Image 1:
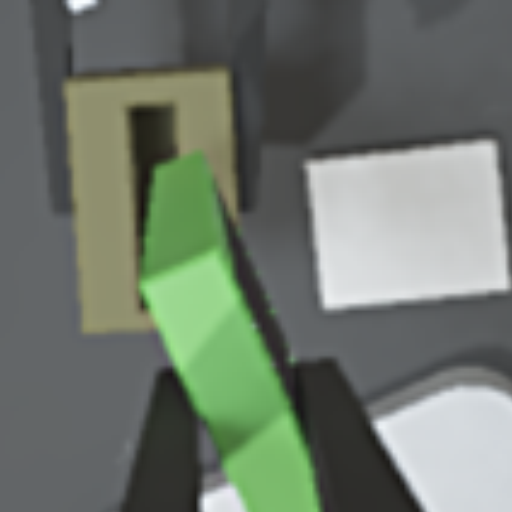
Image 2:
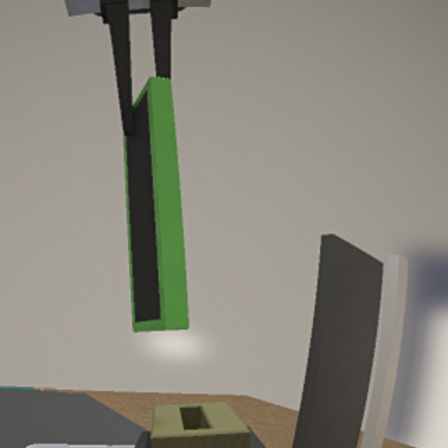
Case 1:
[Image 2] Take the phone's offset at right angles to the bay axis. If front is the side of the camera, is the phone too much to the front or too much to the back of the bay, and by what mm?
Too much to the back, 6.7 mm.
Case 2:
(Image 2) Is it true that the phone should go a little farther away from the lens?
No
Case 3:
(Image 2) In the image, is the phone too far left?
Yes
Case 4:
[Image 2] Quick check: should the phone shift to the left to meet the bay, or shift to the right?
It should shift to the right.
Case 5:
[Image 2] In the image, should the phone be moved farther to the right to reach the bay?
Yes
